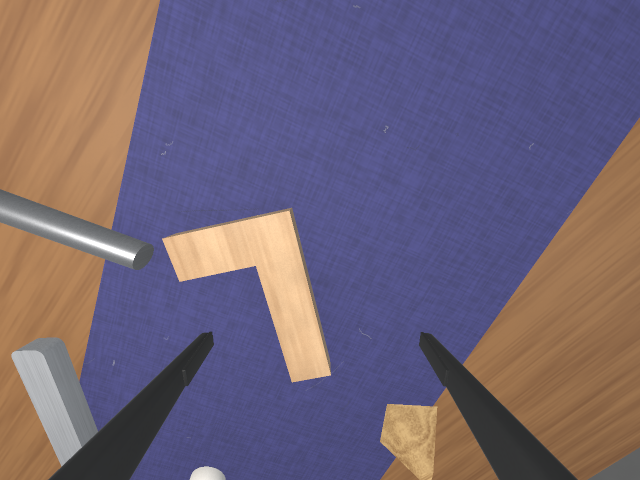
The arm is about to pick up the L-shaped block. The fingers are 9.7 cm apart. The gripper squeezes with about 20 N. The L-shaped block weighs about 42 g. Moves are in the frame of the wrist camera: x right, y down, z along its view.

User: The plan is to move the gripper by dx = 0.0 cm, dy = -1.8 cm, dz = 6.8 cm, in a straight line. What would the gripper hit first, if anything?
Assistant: The table

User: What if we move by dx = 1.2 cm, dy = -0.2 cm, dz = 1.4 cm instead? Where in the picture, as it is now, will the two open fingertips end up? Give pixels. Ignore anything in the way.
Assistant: (247, 324) and (430, 324)

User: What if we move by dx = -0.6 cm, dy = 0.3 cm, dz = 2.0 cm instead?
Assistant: (219, 328) and (394, 329)
